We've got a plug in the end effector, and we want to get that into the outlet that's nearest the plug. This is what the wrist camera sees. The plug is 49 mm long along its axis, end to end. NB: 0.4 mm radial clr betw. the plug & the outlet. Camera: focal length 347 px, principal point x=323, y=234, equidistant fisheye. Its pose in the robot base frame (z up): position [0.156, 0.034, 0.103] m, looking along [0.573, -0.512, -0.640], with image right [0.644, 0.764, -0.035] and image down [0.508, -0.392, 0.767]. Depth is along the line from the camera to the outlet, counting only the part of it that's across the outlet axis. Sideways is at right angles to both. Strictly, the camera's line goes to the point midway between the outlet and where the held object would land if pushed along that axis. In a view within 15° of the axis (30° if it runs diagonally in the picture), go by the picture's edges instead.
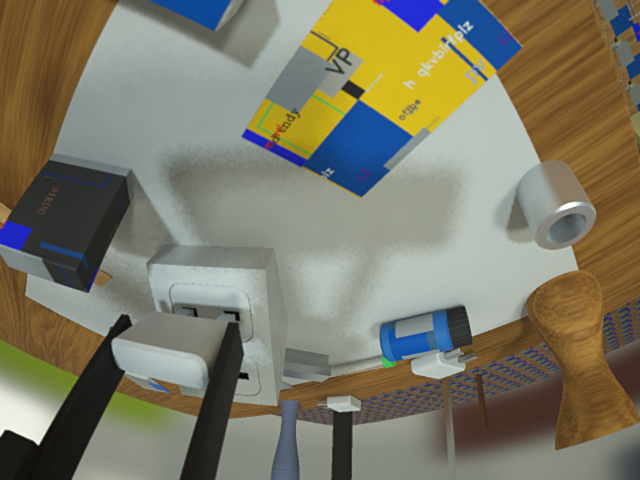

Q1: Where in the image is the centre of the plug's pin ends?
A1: x=208, y=314
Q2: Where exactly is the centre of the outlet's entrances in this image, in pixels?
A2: x=210, y=314
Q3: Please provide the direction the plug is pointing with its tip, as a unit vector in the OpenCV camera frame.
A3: [0.13, -0.18, 0.97]
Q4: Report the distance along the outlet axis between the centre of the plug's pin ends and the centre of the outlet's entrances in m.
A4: 0.0027 m
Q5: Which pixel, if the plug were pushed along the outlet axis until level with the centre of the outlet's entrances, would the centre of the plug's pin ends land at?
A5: x=210, y=311
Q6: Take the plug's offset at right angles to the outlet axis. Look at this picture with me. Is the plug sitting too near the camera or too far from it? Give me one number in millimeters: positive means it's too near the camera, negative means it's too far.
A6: +1.1 mm
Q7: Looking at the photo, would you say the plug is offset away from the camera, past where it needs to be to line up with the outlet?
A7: No
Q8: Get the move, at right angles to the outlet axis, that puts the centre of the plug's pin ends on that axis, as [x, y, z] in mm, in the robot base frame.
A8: [0.9, -0.7, 0.6]
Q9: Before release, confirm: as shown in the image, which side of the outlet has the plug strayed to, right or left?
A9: Left
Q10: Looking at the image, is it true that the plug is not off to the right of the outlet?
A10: Yes
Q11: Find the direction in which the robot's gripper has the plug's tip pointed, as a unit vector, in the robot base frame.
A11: [0.55, -0.33, -0.77]
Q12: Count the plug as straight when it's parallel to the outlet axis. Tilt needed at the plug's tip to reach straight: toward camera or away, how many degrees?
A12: Toward, 7°
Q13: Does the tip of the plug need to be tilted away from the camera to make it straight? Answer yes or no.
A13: no
